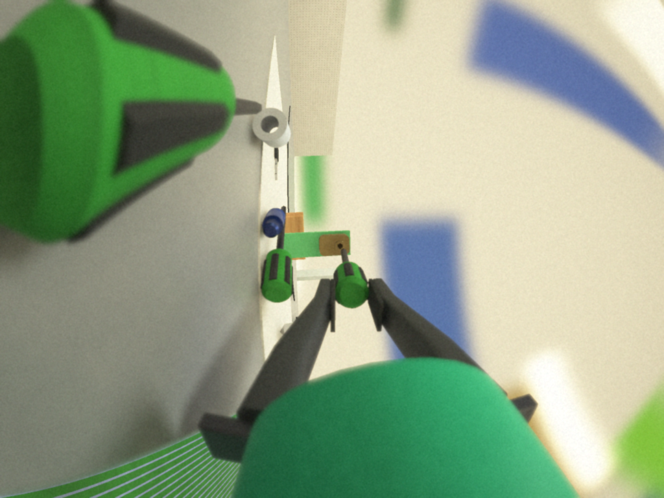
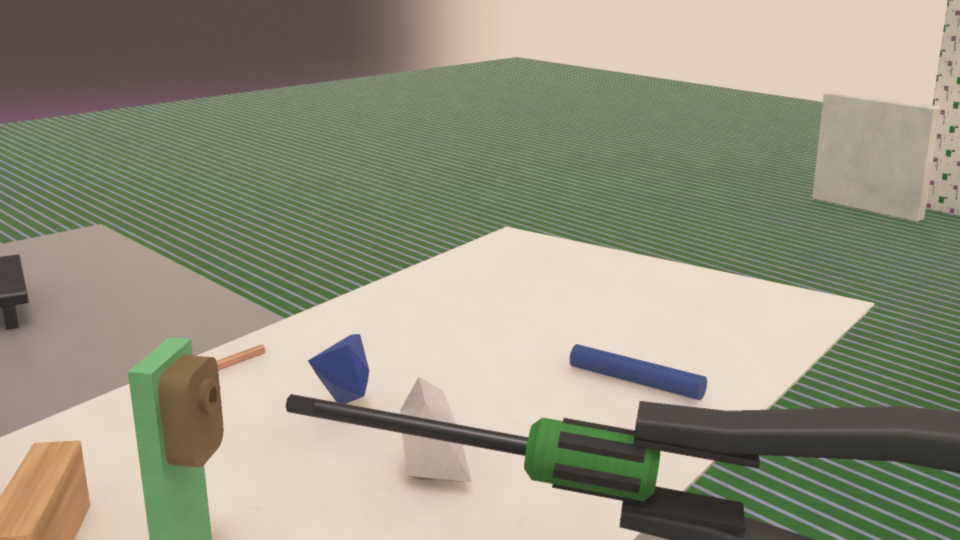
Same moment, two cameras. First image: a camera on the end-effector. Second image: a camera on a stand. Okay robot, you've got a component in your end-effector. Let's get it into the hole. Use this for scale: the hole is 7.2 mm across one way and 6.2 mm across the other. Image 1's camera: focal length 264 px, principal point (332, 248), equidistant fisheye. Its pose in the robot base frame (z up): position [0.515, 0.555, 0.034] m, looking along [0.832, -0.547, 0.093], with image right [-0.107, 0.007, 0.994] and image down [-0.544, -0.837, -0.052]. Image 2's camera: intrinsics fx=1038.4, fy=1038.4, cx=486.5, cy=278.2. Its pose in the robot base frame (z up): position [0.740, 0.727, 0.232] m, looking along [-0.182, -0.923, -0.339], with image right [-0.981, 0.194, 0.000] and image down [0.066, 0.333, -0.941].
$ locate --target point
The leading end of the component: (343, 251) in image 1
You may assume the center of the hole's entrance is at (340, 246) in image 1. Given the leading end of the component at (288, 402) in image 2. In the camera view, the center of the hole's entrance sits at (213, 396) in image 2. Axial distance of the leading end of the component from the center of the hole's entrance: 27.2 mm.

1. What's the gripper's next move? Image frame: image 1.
Swing the component's rear end 6 degrees right, pivoting on its tip. Then slide it straight in.
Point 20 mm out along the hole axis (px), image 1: (342, 249)
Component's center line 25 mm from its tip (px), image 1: (344, 256)
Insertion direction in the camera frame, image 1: [-0.10, -0.20, 0.97]
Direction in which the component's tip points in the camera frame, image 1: [0.00, -0.20, 0.98]
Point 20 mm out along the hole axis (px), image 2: (268, 401)
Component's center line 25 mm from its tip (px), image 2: (358, 415)
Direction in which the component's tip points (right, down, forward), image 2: [-0.98, -0.16, 0.14]
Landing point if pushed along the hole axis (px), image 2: (213, 396)
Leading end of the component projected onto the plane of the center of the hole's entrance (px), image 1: (340, 246)
